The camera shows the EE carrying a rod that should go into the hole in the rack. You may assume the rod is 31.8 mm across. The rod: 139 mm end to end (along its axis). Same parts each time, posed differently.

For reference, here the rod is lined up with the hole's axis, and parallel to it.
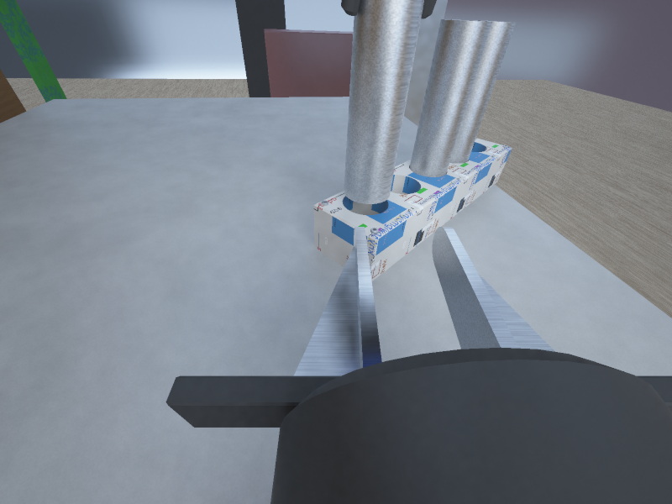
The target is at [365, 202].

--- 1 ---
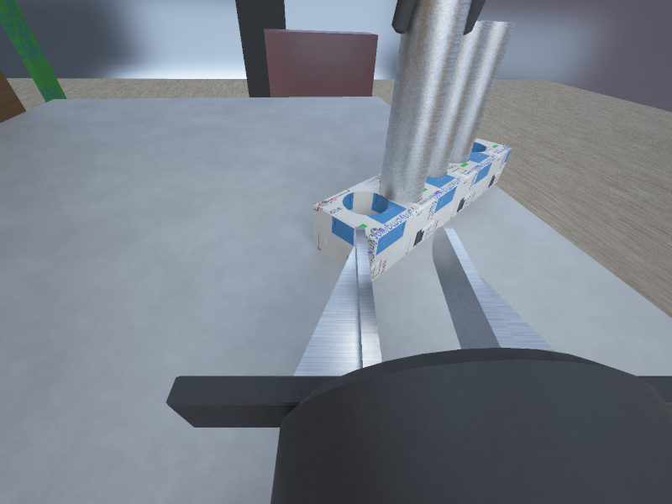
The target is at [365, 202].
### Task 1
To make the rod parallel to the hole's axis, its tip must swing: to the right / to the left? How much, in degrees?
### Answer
Left, 0.3 degrees

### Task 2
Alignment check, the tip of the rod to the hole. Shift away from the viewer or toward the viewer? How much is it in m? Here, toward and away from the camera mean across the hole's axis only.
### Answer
Toward, 0.0189 m
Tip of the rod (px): [400, 191]

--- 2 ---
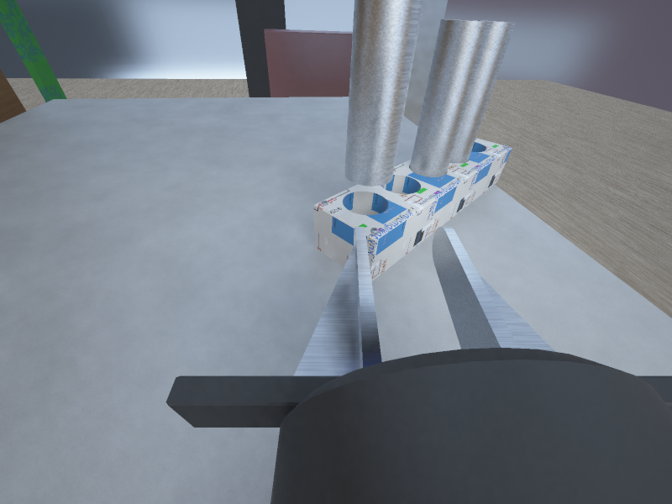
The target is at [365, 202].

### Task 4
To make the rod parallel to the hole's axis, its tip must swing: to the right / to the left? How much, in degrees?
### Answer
Left, 0.1 degrees

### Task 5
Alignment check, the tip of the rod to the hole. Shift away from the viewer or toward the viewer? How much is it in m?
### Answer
Toward, 0.0003 m
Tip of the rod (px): [368, 175]

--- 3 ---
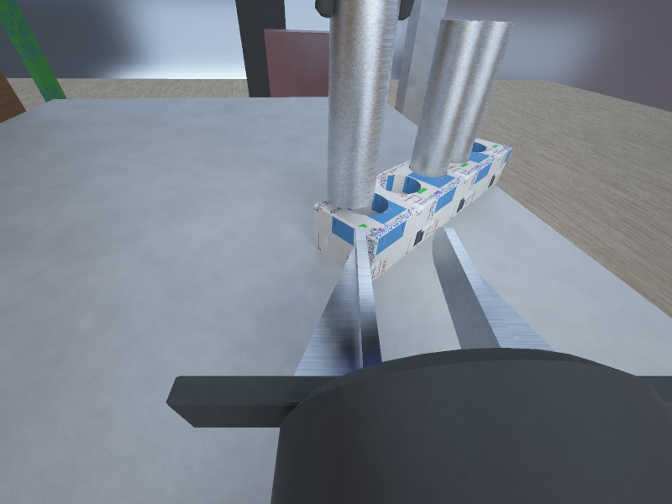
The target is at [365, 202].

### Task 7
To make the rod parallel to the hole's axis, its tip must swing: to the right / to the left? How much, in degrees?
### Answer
0.0 degrees

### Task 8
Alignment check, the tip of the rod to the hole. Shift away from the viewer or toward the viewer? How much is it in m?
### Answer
Away, 0.0062 m
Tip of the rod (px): [350, 196]

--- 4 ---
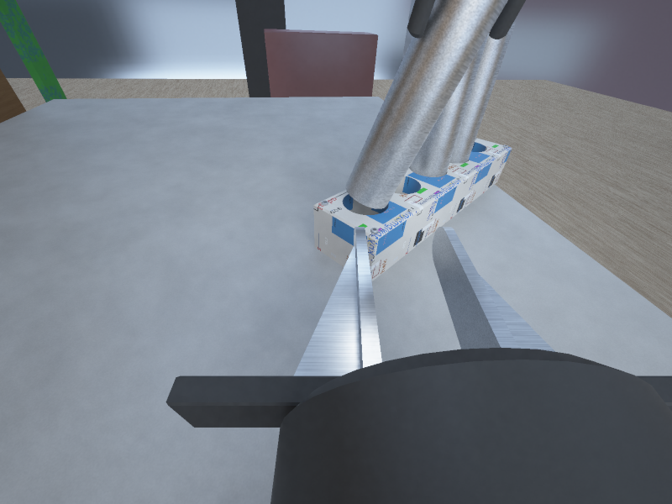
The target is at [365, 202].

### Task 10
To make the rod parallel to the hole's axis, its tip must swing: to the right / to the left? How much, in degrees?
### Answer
Right, 19.2 degrees

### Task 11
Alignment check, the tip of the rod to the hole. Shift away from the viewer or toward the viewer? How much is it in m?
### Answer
Away, 0.0002 m
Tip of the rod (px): [366, 194]

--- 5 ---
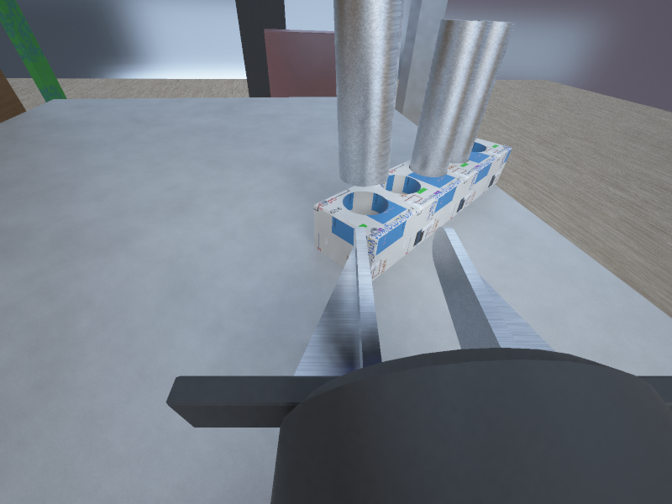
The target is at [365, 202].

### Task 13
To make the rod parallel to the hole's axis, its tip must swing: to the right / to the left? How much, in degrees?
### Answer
Left, 4.0 degrees

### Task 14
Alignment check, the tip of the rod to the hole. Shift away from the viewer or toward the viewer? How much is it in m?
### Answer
Away, 0.0044 m
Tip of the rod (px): [363, 174]

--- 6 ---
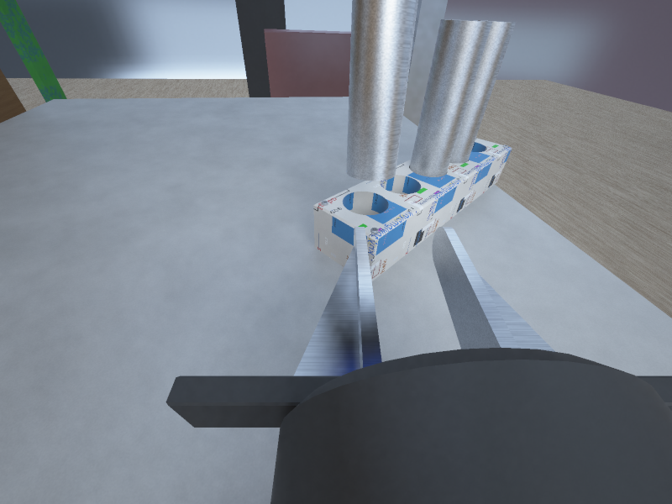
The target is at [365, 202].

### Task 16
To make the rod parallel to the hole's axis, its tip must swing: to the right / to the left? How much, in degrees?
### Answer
Left, 2.2 degrees

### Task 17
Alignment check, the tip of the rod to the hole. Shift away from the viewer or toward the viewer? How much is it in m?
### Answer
Away, 0.0022 m
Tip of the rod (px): [370, 172]

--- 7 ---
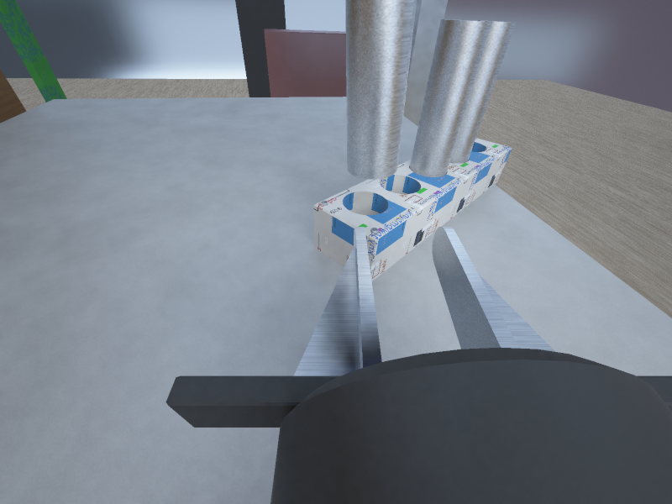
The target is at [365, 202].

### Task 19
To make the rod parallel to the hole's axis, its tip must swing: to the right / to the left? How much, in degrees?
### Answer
Left, 3.8 degrees

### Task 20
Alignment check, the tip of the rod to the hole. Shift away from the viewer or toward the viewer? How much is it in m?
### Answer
Away, 0.0033 m
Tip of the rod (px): [372, 167]
